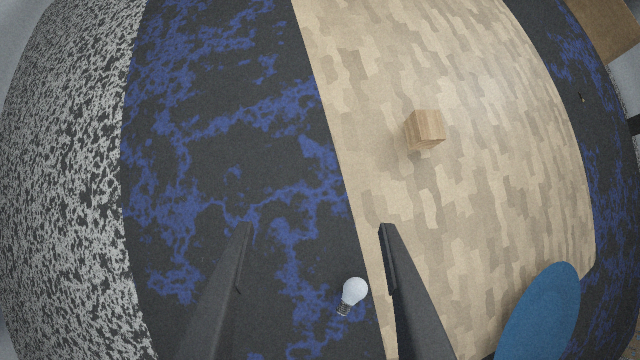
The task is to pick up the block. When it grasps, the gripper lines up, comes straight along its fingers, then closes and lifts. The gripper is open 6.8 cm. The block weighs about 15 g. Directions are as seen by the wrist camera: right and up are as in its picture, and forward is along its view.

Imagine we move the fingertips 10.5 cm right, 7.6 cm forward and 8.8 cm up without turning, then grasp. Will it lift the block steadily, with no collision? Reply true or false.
true

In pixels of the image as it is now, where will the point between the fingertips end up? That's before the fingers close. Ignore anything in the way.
[431, 112]

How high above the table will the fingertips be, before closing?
2.8 cm
